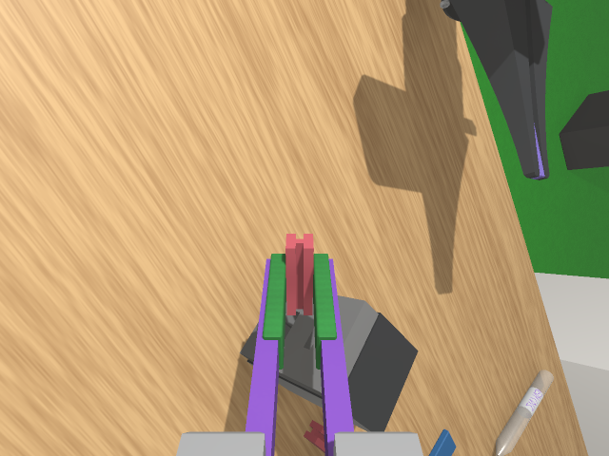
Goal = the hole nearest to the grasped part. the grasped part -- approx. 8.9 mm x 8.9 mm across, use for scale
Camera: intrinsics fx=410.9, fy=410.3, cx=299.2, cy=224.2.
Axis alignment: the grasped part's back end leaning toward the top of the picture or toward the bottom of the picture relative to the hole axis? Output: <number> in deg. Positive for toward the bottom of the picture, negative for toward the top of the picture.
-35
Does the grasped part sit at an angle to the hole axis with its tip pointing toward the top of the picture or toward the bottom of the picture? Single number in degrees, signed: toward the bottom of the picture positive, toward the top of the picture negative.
35
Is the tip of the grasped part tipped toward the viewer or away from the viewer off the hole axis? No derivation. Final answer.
away
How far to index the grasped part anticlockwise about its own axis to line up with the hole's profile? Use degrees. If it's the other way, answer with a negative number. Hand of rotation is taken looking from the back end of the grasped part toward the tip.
-41
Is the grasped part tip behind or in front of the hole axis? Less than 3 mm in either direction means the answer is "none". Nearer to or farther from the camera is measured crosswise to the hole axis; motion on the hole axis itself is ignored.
none
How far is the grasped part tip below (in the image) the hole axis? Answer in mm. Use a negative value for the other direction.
-4.6
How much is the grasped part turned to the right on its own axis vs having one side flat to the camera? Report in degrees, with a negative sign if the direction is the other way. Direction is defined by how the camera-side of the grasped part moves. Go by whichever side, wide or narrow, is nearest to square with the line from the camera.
0
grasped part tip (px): [299, 306]
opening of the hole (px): [317, 338]
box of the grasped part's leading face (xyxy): [287, 298, 312, 315]
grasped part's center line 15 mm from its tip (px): [299, 272]
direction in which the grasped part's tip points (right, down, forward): [0.00, 0.87, 0.50]
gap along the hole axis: 16.2 mm
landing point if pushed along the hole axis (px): [326, 329]
